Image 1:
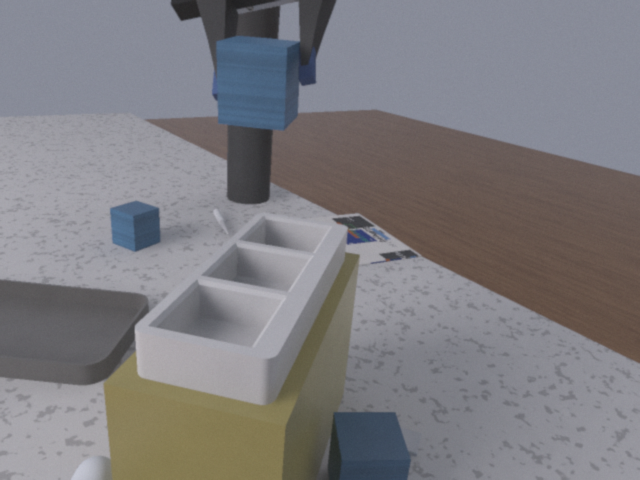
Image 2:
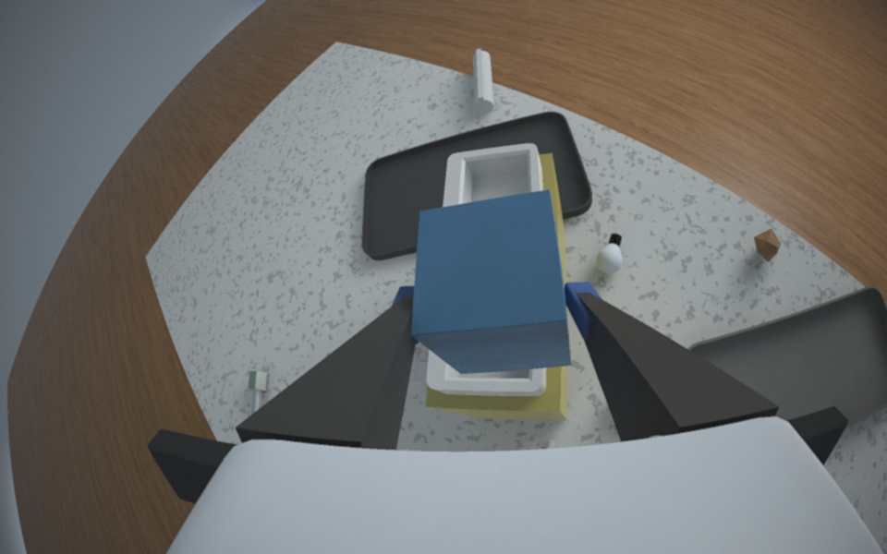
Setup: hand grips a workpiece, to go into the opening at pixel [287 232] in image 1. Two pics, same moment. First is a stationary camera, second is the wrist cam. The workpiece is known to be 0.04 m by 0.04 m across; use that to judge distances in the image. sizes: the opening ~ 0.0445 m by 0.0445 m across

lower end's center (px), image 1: (259, 119)
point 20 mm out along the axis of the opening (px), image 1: (289, 203)
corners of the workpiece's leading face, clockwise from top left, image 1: (218, 123), (238, 110), (297, 116), (284, 130)
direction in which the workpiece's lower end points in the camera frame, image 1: [-0.07, 0.90, 0.44]
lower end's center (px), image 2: (513, 318)
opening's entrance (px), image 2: (489, 337)
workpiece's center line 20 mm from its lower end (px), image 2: (502, 296)
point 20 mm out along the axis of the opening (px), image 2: (480, 327)
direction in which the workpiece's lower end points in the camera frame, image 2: [0.32, 0.44, 0.84]
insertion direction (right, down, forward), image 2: [0.33, 0.39, 0.86]
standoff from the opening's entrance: 67.7 mm
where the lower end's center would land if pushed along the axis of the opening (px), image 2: (534, 355)
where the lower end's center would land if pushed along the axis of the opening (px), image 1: (256, 221)
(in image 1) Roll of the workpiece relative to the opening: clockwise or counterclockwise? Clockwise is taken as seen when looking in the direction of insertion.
counterclockwise
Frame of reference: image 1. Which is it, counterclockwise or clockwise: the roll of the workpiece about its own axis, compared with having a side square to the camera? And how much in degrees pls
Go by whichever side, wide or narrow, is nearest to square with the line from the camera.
clockwise, 15°
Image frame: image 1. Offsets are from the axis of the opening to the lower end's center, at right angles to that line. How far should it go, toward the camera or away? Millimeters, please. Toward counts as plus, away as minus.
+17.1 mm
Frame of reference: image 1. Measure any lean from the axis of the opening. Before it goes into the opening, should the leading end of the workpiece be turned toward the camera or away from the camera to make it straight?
toward
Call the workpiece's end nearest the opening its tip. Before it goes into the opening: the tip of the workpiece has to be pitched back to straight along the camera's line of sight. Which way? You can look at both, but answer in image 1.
Toward the lens
